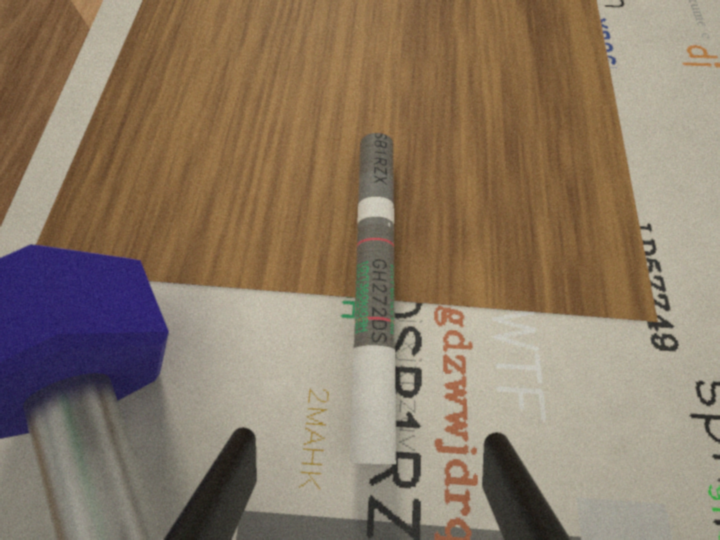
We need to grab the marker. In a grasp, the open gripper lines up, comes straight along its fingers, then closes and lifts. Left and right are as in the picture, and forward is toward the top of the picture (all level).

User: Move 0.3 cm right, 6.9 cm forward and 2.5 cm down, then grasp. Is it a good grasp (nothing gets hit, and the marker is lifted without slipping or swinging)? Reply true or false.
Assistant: false

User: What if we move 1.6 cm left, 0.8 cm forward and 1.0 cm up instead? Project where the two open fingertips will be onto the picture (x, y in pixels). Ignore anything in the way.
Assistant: (181, 418) and (416, 422)

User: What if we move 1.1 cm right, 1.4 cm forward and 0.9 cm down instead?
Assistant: (309, 403) and (508, 407)

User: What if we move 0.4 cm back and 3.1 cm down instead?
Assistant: (280, 472) and (458, 476)
